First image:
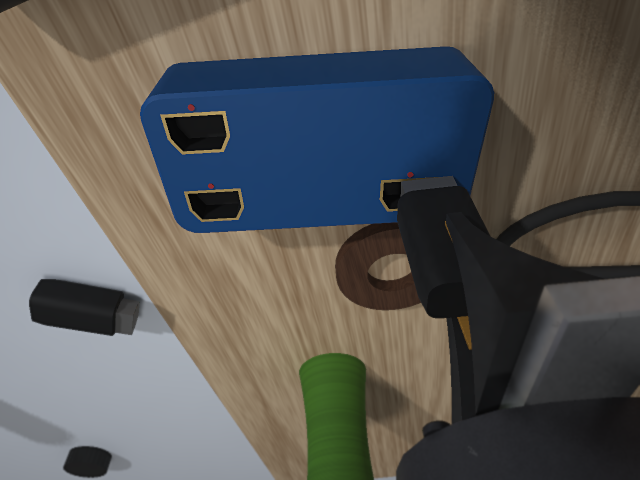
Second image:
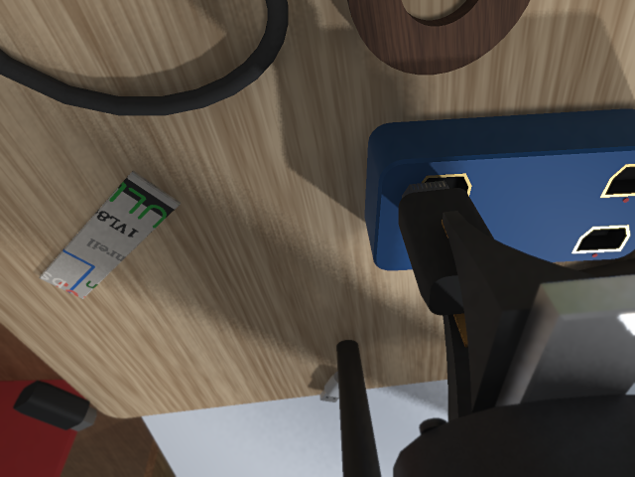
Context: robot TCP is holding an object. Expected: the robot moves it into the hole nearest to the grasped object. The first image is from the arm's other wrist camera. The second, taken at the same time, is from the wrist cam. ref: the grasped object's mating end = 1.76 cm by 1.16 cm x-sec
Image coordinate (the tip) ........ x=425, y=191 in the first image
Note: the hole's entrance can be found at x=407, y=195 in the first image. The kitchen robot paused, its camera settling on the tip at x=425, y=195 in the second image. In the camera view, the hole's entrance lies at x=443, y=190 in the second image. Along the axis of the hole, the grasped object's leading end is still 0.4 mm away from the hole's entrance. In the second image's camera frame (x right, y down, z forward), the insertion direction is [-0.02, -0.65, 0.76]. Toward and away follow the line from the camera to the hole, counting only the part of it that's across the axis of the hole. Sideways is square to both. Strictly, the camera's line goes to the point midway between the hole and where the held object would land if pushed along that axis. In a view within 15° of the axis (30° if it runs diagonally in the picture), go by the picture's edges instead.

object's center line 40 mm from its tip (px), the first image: x=458, y=276

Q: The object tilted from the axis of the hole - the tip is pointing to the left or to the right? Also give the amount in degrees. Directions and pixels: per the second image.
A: left, 1°
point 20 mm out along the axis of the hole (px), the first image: x=420, y=230
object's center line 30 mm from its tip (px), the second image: x=449, y=250
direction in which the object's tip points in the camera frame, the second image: [-0.02, -0.62, 0.78]
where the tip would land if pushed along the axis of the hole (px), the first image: x=425, y=190

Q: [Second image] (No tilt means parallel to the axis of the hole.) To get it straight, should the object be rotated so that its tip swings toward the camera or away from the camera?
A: Toward the camera

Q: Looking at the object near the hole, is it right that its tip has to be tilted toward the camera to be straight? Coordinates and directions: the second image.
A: Yes
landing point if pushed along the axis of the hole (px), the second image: x=425, y=195

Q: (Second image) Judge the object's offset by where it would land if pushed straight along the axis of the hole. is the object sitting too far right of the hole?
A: no
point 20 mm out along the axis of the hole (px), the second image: x=460, y=226

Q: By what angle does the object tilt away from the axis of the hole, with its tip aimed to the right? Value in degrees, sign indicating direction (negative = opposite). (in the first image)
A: 1
